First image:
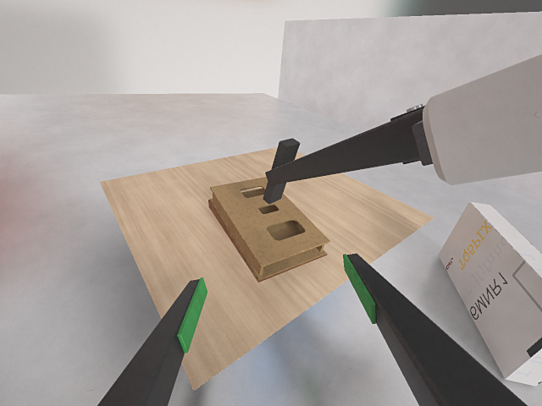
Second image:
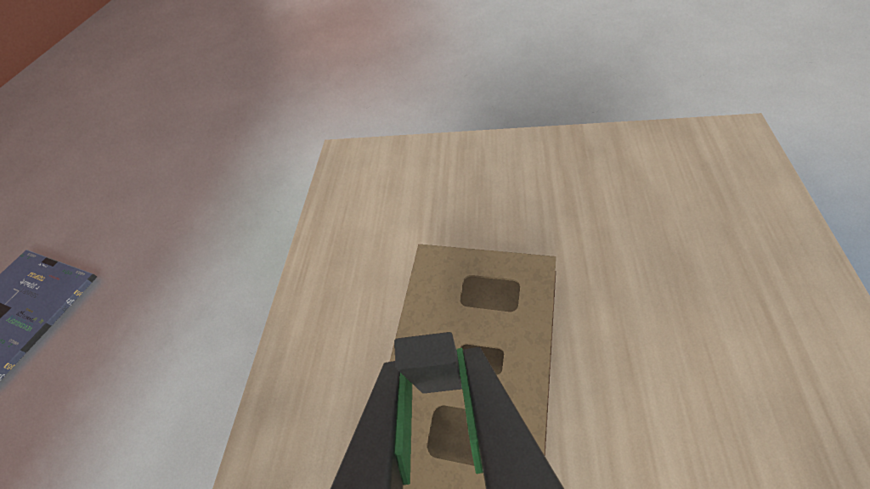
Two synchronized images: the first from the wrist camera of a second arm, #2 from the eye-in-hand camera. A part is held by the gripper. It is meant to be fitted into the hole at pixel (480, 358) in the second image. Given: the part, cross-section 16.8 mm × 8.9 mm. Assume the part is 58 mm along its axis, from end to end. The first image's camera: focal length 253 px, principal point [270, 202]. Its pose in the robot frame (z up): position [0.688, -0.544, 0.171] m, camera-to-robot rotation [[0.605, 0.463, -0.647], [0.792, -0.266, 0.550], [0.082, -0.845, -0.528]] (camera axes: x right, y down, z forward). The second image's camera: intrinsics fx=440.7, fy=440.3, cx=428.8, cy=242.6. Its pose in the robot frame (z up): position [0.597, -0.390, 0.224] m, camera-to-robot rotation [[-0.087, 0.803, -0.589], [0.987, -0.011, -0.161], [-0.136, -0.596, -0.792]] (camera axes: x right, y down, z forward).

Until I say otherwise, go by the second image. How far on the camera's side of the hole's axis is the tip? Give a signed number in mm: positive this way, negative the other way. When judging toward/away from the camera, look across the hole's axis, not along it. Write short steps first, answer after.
The second image: tip at [441, 380], hole at [480, 358]
The first image: tip at [272, 198], hole at [268, 208]
Let g be the gap along the axis, d the offset away from the second image's camera, and s the offset to the right in the second image
s ≈ -19.0 mm
In the second image it looks -5.8 mm out along the axis: 0.3 g + 0.94 d + 0.14 s = -5.8
In the first image it looks 9.4 mm out along the axis: 0.8 g + 0.29 d + 0.53 s = 9.4
Solving: g = 28.9 mm, d = -12.6 mm
Final answer: 12.6

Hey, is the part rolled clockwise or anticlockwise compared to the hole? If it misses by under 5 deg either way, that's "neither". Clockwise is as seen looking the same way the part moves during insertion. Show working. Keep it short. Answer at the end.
Across its tip, its midline runs from [420, 382] to [462, 377]
Matched to the hole, that would run from [420, 376] to [462, 383]
So it's rolled about 16° anticlockwise
Final answer: anticlockwise

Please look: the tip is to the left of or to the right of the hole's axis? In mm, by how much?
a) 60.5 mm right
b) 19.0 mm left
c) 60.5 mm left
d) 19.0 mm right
b

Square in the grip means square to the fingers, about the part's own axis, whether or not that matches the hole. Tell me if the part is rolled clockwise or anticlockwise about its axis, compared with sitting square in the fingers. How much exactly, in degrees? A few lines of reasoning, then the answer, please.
Across its tip, its midline runs from [420, 382] to [462, 377]
Square in the fingers, that would run from [420, 383] to [462, 376]
So it's rolled about 2° clockwise
Final answer: 2 deg clockwise

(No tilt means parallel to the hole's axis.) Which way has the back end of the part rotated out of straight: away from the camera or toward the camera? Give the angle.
Toward the camera, 8°

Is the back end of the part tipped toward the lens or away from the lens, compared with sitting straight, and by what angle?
Toward the lens, 8°
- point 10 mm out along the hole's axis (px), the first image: [269, 201]
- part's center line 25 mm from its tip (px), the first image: [279, 176]
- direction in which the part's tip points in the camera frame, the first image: [-0.24, 0.75, 0.62]
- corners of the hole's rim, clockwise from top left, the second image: [460, 342], [504, 348], [501, 375], [456, 368]
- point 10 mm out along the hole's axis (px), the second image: [479, 351]
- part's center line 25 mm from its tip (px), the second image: [435, 369]
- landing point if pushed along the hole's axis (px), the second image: [449, 397]
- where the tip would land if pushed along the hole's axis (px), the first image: [268, 222]

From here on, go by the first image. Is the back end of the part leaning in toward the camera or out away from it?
toward

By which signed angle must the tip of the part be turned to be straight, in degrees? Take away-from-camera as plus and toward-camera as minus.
-3°
